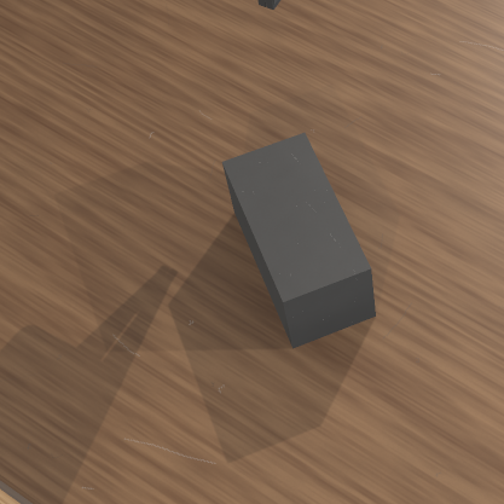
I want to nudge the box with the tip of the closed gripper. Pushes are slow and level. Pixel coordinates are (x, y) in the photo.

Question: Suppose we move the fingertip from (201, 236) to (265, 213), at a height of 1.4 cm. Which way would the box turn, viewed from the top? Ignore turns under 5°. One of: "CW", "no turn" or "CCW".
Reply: CW
